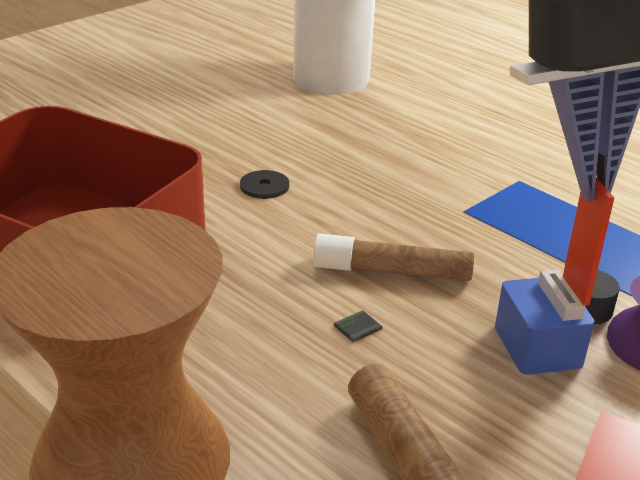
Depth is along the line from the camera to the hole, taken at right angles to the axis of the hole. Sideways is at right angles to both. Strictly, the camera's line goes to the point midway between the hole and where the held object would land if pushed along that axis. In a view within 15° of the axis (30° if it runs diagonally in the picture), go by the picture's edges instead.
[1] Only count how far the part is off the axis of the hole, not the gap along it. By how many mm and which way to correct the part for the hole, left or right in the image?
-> 8.1 mm left
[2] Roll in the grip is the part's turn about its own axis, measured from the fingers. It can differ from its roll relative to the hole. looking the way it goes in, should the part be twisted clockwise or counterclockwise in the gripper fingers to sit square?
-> counterclockwise
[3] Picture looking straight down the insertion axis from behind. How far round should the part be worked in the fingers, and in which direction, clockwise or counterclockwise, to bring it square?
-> 4° counterclockwise
